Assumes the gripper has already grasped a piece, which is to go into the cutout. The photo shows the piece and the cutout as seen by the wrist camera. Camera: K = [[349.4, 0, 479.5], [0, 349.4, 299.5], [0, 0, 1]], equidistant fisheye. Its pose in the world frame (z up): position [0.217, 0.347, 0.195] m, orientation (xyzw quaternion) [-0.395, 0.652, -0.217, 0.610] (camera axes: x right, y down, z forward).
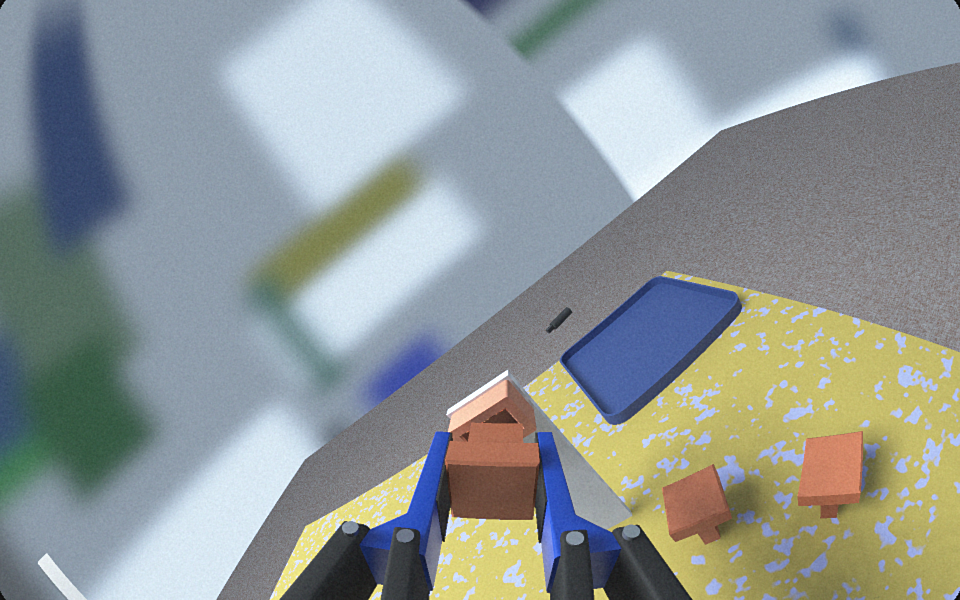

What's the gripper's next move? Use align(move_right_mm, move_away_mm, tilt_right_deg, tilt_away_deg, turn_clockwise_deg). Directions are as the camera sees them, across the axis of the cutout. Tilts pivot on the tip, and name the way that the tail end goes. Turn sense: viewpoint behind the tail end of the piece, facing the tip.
align(-2.3, 4.4, 2, -1, -38)
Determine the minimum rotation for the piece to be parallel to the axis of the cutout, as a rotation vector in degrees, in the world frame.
[0, 0, 2]
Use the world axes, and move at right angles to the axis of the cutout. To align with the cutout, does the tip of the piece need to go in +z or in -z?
-z
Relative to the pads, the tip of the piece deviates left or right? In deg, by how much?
right, 2 degrees
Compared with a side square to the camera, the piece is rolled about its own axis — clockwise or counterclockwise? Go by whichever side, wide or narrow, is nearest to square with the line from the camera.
counterclockwise
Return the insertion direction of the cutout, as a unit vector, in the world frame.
[1.00, 0.00, 0.00]
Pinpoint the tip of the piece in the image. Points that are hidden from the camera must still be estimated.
[496, 431]
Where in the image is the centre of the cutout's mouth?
[491, 432]
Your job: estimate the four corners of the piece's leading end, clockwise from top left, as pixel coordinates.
[473, 423], [520, 424], [520, 438], [473, 437]
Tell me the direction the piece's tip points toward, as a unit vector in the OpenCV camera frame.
[0.08, -0.27, 0.96]
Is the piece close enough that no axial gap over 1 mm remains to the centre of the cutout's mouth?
no
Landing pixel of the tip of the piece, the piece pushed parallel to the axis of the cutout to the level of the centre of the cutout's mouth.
[497, 424]
